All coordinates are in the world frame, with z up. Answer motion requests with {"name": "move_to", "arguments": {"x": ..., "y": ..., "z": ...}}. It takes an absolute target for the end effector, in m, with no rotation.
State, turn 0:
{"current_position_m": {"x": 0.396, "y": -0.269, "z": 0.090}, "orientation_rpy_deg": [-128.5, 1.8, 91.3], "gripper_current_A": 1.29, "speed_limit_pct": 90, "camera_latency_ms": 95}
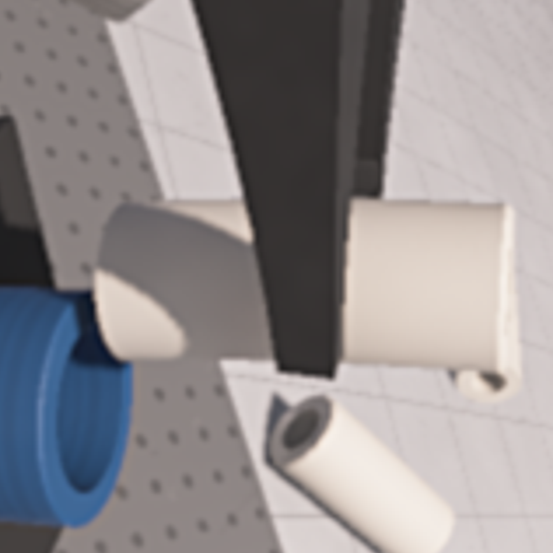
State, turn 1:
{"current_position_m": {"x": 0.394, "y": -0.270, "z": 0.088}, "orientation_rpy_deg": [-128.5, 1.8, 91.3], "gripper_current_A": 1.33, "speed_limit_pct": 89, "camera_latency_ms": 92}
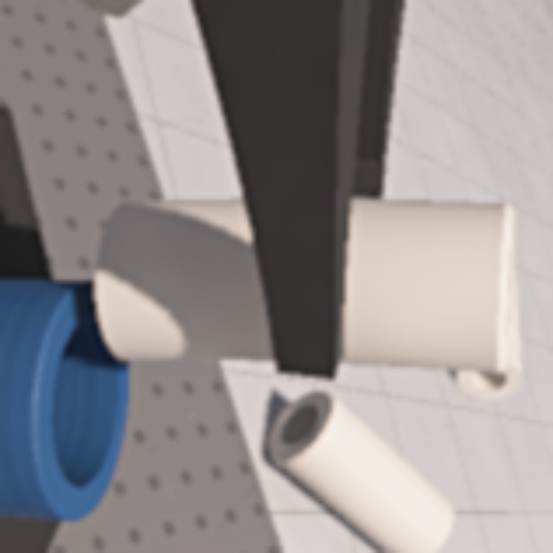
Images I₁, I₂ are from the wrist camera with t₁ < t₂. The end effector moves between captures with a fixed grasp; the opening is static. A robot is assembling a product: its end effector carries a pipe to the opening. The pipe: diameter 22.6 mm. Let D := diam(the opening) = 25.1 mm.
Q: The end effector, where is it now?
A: {"x": 0.394, "y": -0.270, "z": 0.088}
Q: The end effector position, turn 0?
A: {"x": 0.396, "y": -0.269, "z": 0.090}
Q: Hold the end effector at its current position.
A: {"name": "move_to", "arguments": {"x": 0.394, "y": -0.270, "z": 0.088}}
